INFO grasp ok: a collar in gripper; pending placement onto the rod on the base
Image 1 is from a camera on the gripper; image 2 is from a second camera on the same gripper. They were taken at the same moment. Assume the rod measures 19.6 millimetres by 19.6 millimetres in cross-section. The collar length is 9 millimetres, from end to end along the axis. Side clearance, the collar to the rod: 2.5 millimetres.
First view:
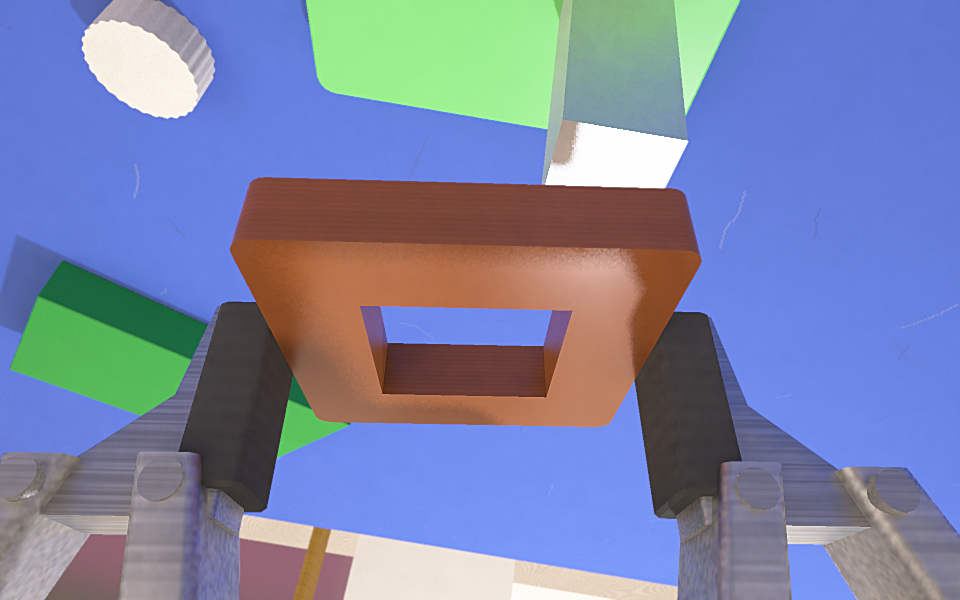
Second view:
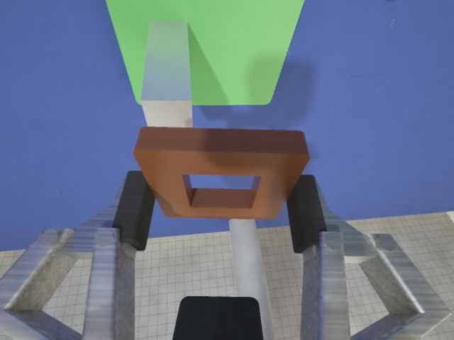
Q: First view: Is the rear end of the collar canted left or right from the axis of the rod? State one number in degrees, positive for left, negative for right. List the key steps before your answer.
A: Leading end at (466, 302)
10 mm back along its center line: (465, 366)
If it were straight, that would be at (455, 364)
The difference has a component of 9.5 px right
At about 7.57 px/mm, that's 9.5 / 7.57 = 1.3 mm
Its rear end leans asin(1.3 / 10) = 7° that way, so its leading end points left
Answer: -7
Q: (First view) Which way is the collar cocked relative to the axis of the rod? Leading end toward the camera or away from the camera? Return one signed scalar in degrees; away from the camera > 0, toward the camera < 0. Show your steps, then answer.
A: Leading end at (466, 302)
10 mm back along its center line: (465, 366)
If it were straight, that would be at (455, 364)
The difference has a component of 1.3 px away from the camera
At about 3.71 px/mm, that's 1.3 / 3.71 = 0.4 mm
Its rear end leans asin(0.4 / 10) = 2° that way, so its leading end points toward the camera
Answer: -2
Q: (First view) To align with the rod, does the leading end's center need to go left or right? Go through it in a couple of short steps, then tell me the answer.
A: Leading end at (466, 302), rod at (607, 176)
Gap along the axis ≈ 29.0 mm
Pushed straight on, it lands at (491, 161)
Its miss has a component of 116.8 px left
Scale that way ≈ 6.0 px/mm
Offset = 116.8 / 6.0 = 19.5 mm
Answer: right
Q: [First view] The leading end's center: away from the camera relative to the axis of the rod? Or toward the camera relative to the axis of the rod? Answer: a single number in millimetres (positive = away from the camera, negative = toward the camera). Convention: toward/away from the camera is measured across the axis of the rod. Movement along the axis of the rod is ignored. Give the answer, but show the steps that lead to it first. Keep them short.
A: The first view: leading end at (466, 302), rod at (607, 176)
The second view: leading end at (221, 172), rod at (169, 118)
Let g be the gap along the axis, d the offset away from the first view's camera, and s the offset to the right in the first view
s ≈ -19.5 mm
In the first view it looks 16.8 mm out along the axis: 0.68 g + 0.72 d + 0.1 s = 16.8
In the second view it looks 18.5 mm out along the axis: 0.72 g - 0.68 d + 0.17 s = 18.5
Solving: g = 29.0 mm, d = -1.4 mm
Answer: -1.4
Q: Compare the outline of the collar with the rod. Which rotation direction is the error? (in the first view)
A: Counterclockwise
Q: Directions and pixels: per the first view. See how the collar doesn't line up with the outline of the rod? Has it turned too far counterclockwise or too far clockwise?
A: counterclockwise
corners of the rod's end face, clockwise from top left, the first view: (562, 119), (687, 140), (646, 225), (539, 207)
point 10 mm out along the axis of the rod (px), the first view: (606, 220)
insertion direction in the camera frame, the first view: [0.13, -0.81, 0.57]
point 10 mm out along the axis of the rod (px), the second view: (169, 136)
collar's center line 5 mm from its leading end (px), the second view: (221, 184)
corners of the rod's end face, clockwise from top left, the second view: (140, 100), (191, 100), (192, 133), (149, 134)
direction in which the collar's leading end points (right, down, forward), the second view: [0.01, -0.84, 0.55]
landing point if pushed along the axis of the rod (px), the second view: (214, 116)
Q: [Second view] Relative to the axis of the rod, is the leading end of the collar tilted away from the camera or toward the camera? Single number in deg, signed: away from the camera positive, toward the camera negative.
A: 1
